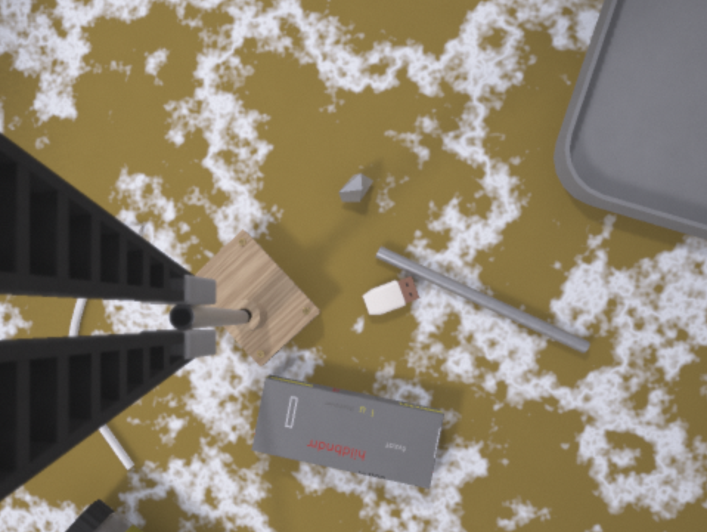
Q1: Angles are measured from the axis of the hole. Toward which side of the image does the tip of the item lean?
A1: Left
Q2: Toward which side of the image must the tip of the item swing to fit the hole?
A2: Right
